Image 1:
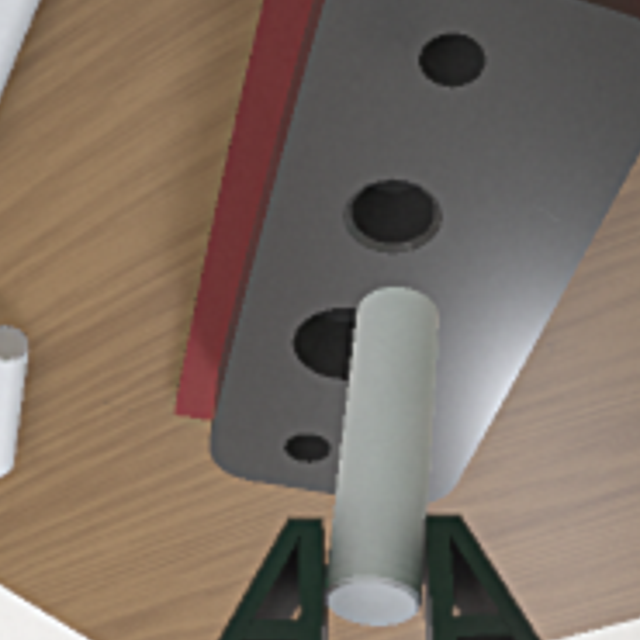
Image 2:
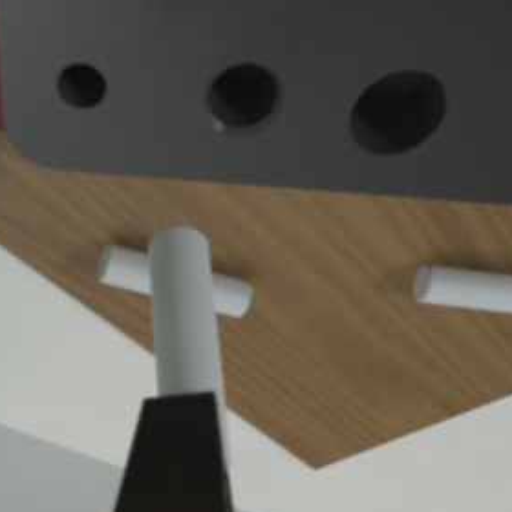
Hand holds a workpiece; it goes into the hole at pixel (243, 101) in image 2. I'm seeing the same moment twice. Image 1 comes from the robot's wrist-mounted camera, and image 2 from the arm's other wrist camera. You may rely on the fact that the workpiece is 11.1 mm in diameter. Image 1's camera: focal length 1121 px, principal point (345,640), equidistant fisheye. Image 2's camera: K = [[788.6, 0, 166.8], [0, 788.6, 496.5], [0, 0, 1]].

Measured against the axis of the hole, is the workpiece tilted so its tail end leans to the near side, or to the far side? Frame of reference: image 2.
Far side
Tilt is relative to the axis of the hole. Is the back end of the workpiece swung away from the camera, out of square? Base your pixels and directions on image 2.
Yes
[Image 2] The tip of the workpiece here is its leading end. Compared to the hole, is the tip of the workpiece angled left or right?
Left.
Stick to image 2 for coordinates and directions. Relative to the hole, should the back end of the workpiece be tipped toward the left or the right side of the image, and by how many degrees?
Toward the left side, 2 degrees
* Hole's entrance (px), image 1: (392,217)
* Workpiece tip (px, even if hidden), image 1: (398,313)
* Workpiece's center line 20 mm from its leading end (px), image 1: (388,427)
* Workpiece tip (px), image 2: (177,246)
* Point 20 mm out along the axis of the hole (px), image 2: (250,168)
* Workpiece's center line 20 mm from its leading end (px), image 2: (185,336)
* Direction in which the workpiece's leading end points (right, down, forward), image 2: [-0.06, -0.91, 0.41]
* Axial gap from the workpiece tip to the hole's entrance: 38.4 mm
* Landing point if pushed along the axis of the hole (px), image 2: (171,109)
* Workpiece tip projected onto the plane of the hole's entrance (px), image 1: (397,148)
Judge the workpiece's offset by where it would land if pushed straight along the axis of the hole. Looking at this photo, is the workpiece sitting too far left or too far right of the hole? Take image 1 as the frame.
It's sitting too far right.
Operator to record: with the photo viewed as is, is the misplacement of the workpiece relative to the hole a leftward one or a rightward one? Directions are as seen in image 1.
Rightward
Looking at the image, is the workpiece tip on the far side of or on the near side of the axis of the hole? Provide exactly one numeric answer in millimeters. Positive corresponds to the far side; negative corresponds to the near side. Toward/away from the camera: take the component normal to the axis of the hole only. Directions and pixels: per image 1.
-14.7
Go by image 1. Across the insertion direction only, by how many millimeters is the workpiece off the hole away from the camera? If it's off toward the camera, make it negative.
-14.7 mm
